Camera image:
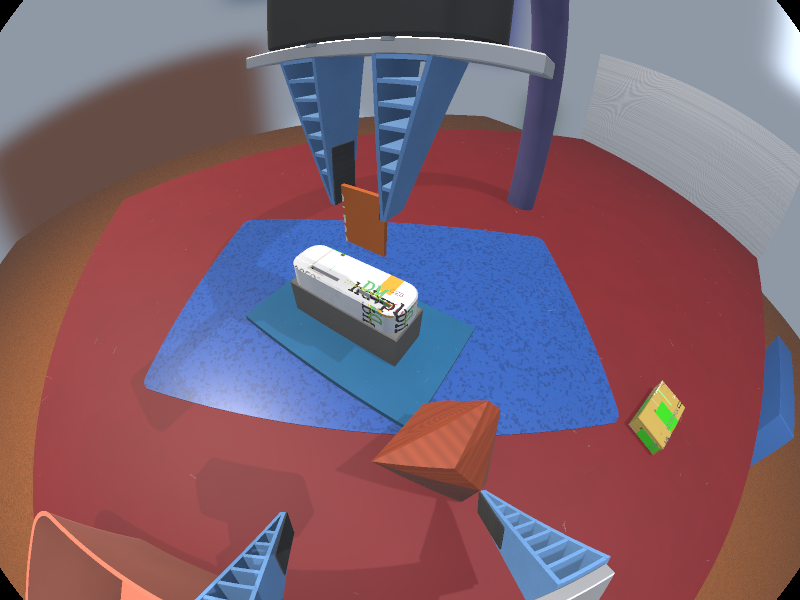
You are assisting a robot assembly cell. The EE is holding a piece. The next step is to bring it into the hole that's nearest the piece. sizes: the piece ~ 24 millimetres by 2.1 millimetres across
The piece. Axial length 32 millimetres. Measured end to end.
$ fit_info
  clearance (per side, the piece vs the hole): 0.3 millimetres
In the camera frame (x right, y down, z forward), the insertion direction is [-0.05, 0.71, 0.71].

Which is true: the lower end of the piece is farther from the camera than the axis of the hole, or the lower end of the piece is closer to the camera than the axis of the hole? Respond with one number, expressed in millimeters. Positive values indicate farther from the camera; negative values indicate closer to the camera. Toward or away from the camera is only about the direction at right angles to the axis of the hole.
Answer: -4.9
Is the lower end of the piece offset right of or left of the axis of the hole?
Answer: left
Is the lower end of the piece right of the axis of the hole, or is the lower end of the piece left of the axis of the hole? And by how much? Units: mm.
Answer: 3.7 mm left
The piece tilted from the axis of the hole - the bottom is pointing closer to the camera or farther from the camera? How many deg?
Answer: 2.9 degrees farther
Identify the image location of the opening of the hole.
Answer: (373, 297)
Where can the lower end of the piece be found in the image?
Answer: (365, 247)
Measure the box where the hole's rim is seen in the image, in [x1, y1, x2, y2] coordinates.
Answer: [355, 288, 391, 307]
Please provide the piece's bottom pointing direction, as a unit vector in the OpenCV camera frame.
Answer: [-0.04, 0.67, 0.74]
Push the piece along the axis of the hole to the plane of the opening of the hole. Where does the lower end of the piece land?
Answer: (367, 303)
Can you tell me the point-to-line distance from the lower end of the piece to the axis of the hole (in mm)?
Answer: 6.2
